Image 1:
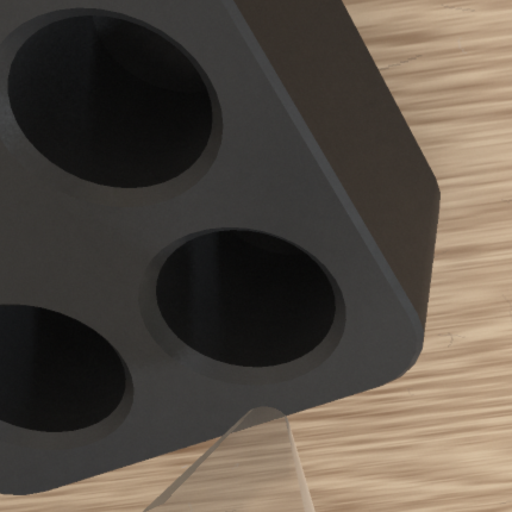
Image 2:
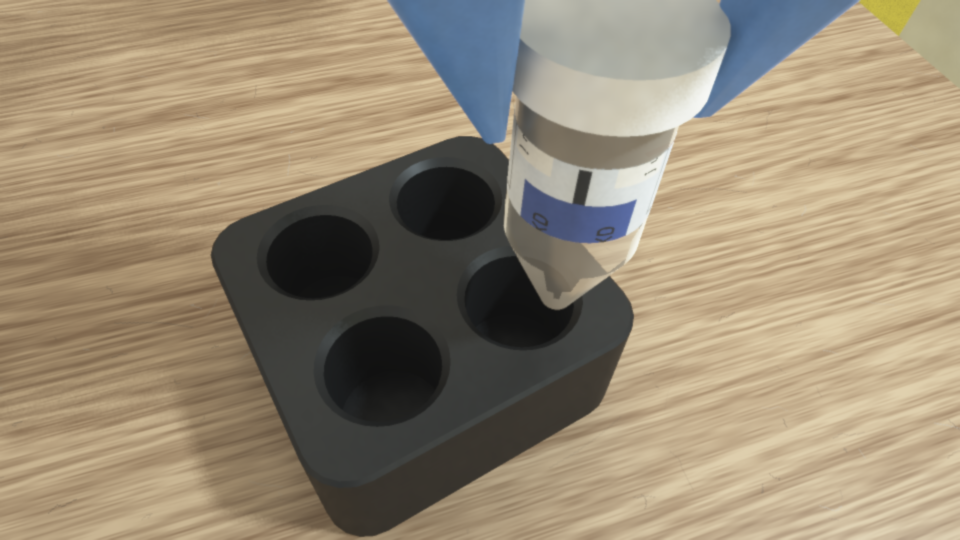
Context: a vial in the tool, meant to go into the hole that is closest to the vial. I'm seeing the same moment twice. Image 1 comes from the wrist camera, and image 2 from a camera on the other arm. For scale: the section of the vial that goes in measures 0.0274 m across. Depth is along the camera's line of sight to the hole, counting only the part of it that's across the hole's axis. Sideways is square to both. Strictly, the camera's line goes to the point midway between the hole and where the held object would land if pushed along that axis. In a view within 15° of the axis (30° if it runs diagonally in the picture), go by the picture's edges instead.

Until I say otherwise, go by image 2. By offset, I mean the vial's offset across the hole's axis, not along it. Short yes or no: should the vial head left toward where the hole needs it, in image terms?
Yes
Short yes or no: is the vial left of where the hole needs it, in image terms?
No
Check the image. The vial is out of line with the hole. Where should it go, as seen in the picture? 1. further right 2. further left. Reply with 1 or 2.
2
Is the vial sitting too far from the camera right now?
No
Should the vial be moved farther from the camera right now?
Yes
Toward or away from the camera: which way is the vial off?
Toward the camera
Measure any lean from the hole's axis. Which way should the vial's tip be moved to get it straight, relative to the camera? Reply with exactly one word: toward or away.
away
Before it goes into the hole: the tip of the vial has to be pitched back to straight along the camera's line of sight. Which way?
Away from the lens
